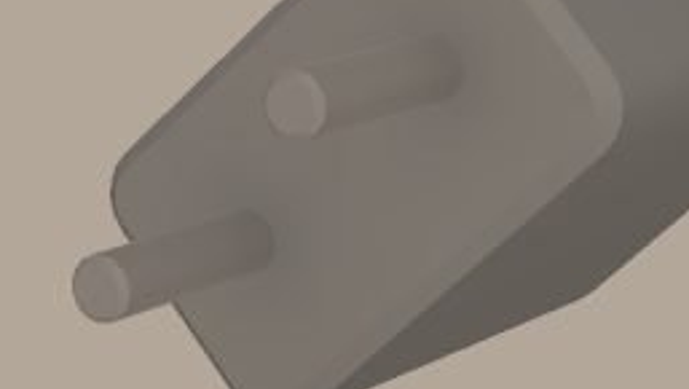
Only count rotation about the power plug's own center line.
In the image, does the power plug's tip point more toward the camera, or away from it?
toward

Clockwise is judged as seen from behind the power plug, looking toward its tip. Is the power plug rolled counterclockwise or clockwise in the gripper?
clockwise

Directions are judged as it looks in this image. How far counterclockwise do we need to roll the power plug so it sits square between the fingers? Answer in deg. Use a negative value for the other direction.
-26
